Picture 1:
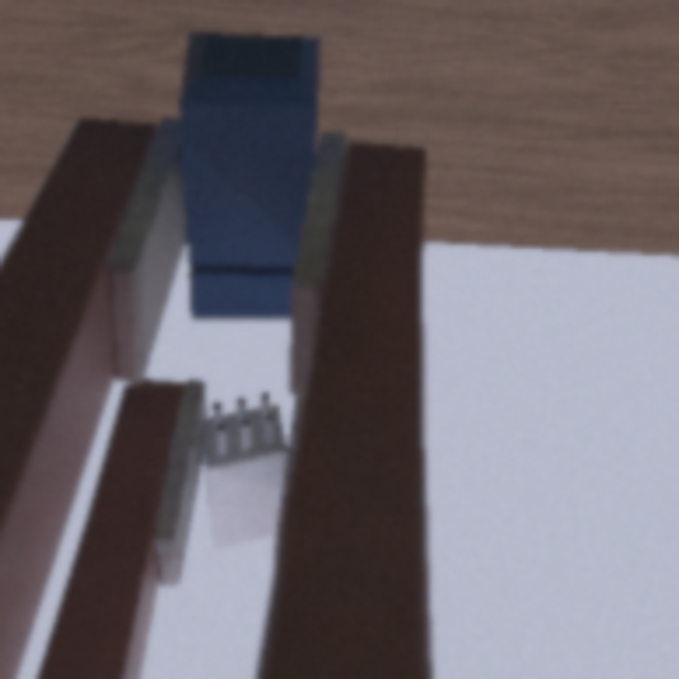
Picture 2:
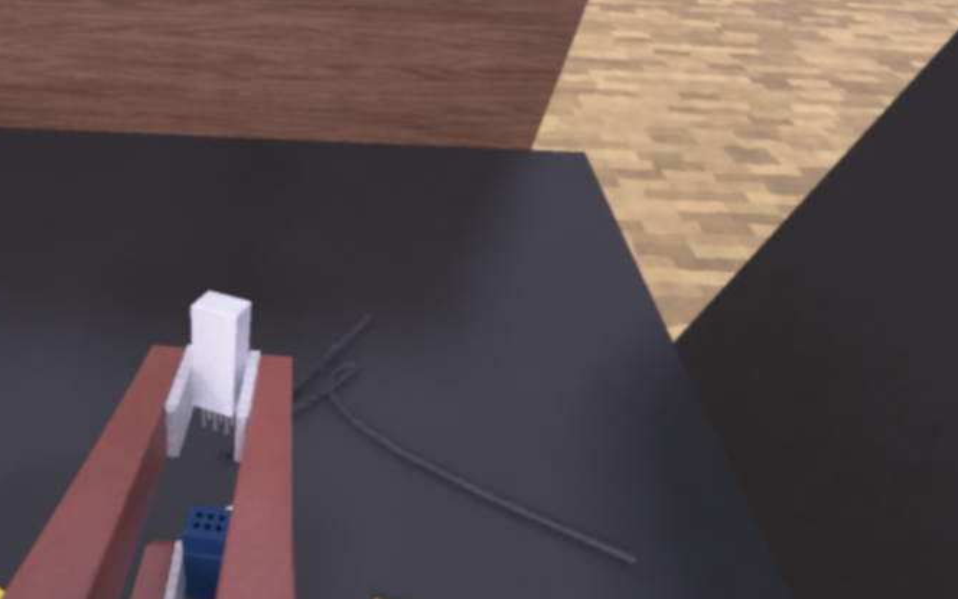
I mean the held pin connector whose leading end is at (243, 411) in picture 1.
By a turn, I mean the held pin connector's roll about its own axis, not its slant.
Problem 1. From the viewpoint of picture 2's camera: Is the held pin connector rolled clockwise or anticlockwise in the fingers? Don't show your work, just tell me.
Clockwise

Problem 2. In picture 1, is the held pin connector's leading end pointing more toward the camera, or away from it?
Toward

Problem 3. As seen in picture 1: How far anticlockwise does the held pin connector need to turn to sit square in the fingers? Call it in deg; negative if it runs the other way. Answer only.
-18

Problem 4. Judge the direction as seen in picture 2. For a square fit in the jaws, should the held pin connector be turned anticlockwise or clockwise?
Anticlockwise

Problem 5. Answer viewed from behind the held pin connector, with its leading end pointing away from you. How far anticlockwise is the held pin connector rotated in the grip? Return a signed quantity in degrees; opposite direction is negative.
-18
